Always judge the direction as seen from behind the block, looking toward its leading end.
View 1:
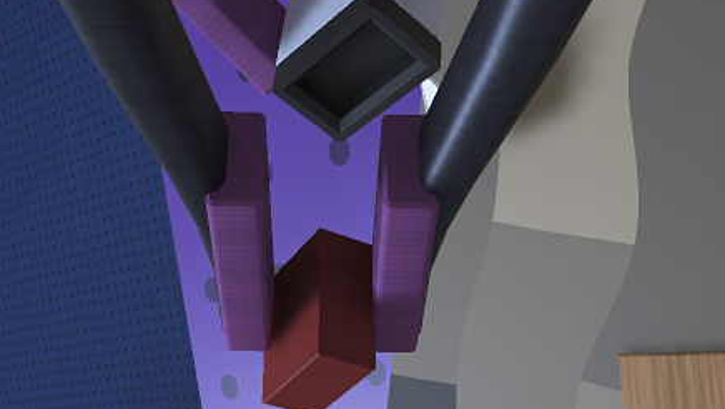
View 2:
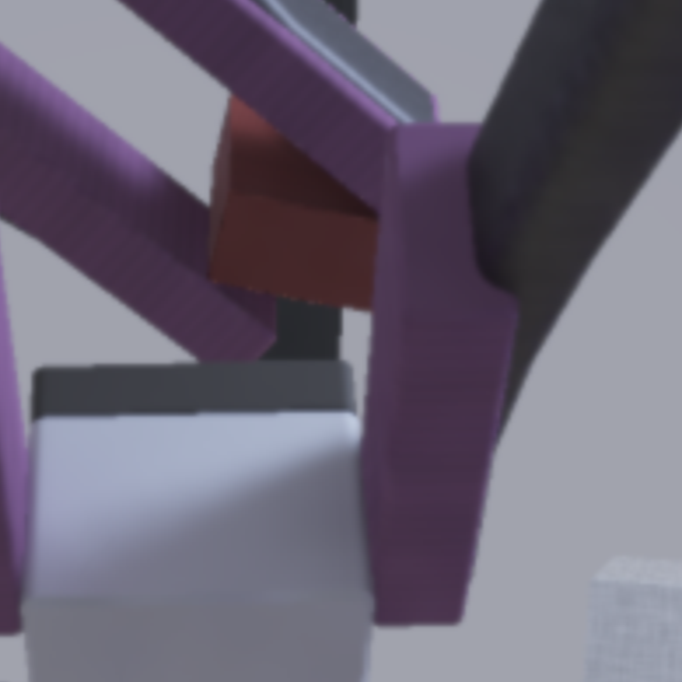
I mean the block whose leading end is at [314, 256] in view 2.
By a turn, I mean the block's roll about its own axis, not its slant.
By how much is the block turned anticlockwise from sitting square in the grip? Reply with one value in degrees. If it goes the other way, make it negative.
-29
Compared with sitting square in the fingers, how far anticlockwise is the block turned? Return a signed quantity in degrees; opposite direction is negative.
-29
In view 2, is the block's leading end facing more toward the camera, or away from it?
toward
